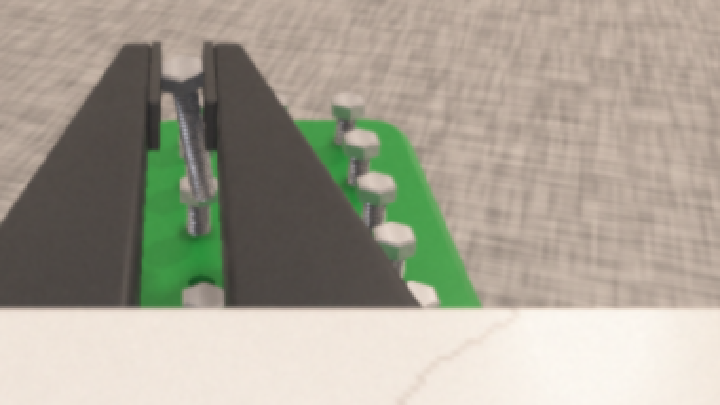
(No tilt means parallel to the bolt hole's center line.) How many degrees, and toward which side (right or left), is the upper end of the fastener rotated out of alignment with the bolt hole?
8° to the left
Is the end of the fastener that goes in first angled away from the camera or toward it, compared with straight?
away
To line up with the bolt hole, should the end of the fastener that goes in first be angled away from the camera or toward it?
toward
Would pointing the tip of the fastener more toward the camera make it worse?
No
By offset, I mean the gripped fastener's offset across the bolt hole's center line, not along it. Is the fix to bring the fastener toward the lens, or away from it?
Toward the lens, 2.7 mm.
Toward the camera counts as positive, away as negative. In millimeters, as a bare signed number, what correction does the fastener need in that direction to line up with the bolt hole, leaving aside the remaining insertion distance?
2.7
